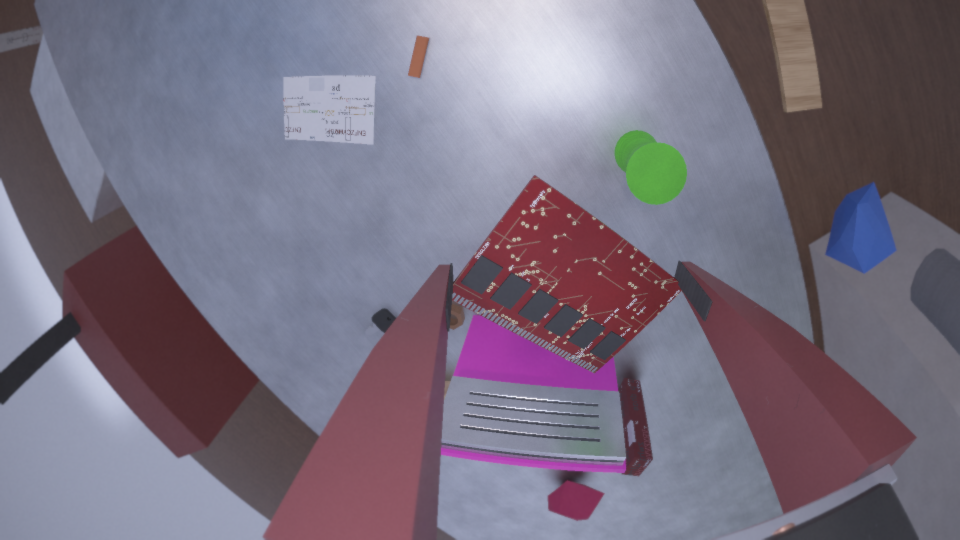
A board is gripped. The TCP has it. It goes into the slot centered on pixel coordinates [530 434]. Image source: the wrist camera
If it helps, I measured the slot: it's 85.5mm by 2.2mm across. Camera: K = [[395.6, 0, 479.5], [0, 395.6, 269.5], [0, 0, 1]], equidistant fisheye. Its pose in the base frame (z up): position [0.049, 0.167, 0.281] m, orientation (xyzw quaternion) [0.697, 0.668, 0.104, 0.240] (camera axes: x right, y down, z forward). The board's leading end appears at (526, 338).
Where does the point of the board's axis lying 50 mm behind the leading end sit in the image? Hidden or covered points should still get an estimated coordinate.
(602, 257)
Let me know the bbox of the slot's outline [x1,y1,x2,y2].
[462, 425, 598, 441]
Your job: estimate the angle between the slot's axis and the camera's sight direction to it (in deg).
38°
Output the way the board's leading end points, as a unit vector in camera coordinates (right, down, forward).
[-0.55, 0.71, 0.44]
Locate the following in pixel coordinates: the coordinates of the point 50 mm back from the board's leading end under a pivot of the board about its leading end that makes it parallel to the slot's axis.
(533, 234)
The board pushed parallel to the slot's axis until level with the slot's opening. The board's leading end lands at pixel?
(516, 448)
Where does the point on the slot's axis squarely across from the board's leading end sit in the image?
(543, 325)
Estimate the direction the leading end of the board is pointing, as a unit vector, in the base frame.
[0.78, -0.62, 0.05]
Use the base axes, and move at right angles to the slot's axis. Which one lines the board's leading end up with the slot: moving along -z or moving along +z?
-z
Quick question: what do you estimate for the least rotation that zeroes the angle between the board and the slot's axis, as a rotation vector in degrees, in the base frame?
[0, 3, 34]
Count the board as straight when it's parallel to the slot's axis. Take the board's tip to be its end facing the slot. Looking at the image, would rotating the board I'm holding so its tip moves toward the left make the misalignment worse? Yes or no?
Yes
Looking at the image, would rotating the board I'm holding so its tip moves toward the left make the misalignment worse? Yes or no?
Yes
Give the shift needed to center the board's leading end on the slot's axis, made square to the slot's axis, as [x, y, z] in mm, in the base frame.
[0.6, 7.0, -11.1]
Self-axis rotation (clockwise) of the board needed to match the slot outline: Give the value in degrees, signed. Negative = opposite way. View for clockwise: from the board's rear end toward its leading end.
11
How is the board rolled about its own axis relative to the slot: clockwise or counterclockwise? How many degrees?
Counterclockwise, 11°
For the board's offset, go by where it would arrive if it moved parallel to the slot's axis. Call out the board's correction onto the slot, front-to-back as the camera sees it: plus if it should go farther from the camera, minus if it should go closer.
+11 mm
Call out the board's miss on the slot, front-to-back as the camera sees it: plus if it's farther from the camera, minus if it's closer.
-11 mm
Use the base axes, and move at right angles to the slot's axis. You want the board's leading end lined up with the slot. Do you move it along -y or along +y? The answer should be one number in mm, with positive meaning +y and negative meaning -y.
7
